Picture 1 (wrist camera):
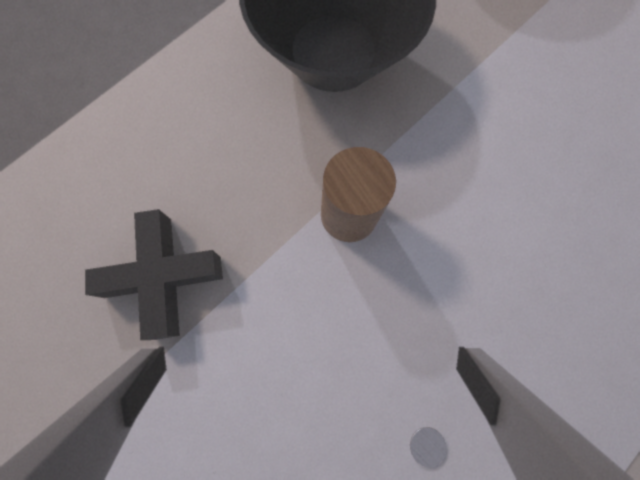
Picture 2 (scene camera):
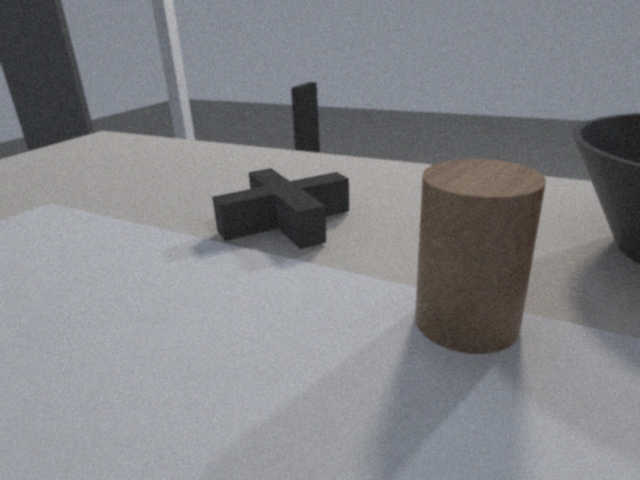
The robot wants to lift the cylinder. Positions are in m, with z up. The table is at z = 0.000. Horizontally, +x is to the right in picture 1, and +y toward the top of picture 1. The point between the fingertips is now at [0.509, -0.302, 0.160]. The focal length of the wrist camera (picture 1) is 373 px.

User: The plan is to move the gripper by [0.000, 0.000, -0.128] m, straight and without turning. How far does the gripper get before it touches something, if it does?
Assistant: All the way
